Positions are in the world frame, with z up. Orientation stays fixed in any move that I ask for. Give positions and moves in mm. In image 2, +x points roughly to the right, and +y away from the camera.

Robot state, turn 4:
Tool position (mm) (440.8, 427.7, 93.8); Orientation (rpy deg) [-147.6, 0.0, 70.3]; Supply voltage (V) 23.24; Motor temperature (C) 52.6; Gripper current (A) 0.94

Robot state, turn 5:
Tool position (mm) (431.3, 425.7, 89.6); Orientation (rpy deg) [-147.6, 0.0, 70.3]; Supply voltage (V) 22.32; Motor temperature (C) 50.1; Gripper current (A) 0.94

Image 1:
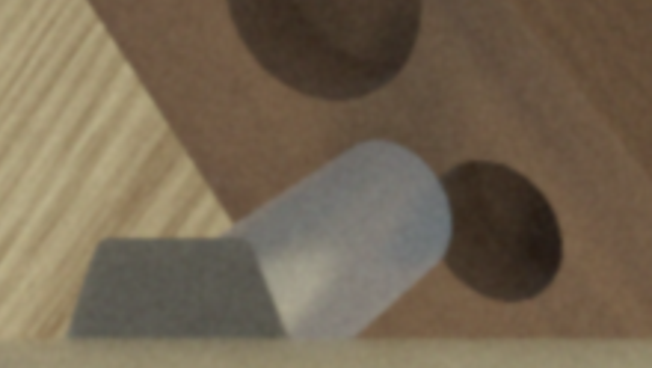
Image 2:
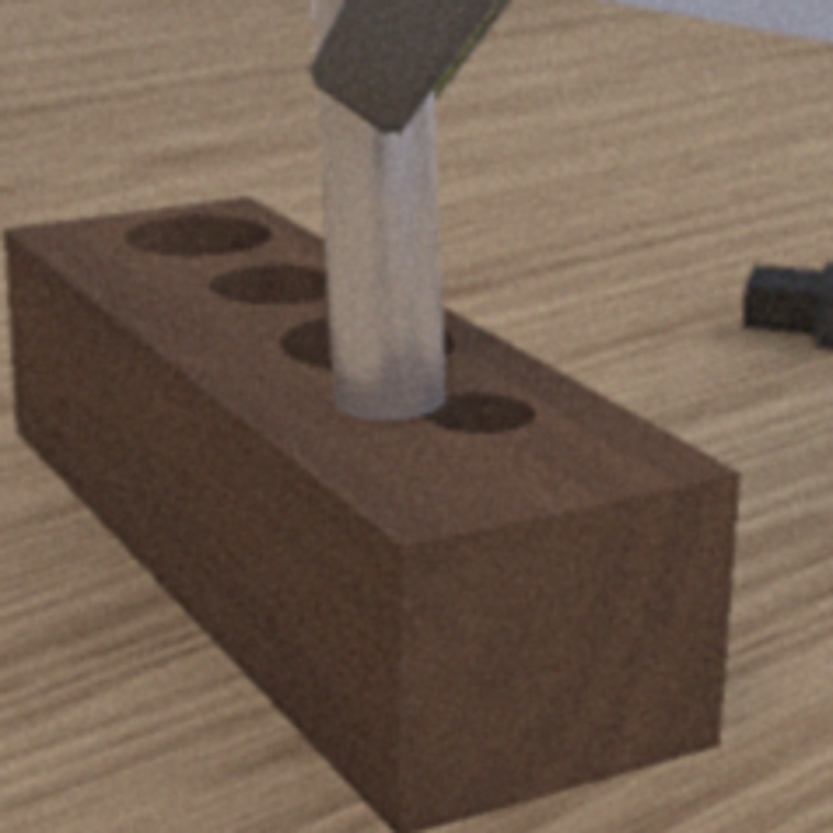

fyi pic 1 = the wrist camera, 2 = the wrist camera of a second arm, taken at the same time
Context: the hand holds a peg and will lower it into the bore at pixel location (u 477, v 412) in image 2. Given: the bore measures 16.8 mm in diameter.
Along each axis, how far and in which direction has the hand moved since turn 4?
(-9.5, -2.0, -4.2)
